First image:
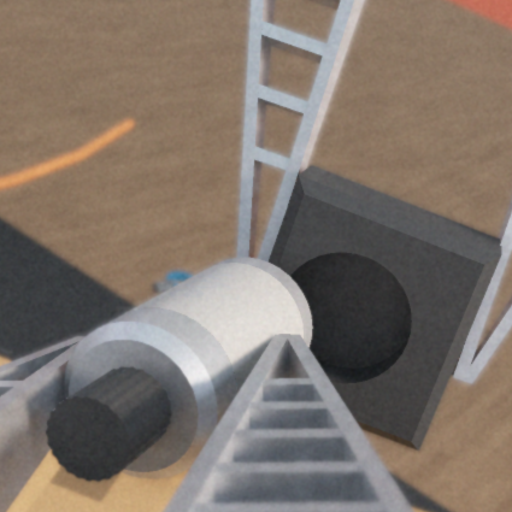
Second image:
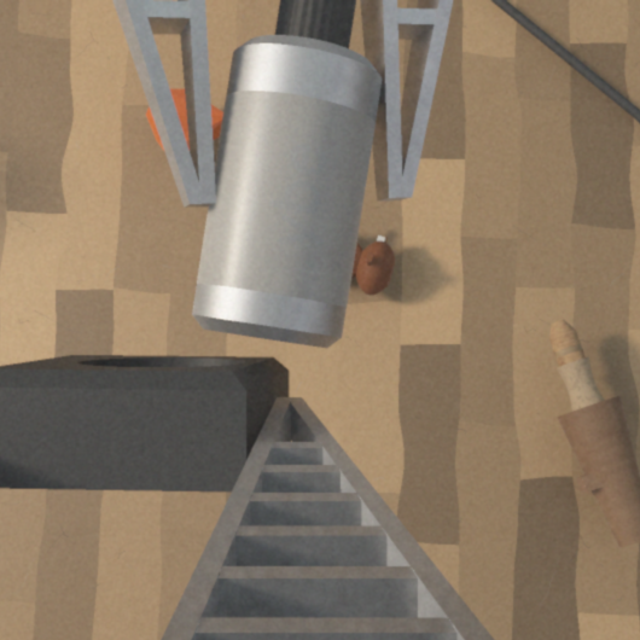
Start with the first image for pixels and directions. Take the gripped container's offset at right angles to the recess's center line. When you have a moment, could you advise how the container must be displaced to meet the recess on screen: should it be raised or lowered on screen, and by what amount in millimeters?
Lowered, 0.8 mm

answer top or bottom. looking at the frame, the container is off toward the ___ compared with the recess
top

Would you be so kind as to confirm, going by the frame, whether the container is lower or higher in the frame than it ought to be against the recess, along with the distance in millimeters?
Higher, 0.8 mm

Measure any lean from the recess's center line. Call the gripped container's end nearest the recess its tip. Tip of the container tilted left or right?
Right

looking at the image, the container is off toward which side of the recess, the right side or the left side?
the left side

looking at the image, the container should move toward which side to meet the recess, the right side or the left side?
the right side

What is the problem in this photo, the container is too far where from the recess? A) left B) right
A
